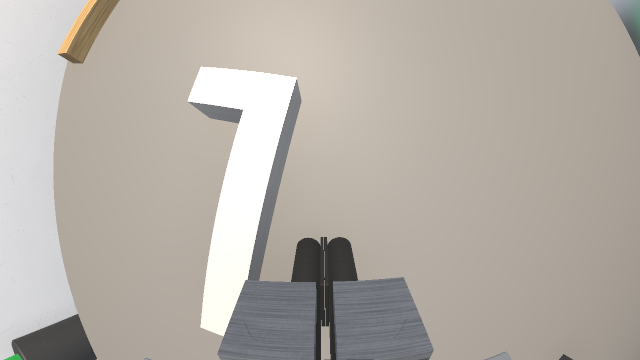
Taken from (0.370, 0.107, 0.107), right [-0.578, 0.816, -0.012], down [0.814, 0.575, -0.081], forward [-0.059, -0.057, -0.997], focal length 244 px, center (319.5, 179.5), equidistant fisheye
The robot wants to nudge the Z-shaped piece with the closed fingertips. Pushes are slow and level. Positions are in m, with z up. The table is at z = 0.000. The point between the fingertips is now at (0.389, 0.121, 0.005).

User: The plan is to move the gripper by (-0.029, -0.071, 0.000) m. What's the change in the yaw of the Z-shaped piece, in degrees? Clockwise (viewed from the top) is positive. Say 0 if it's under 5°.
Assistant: -22
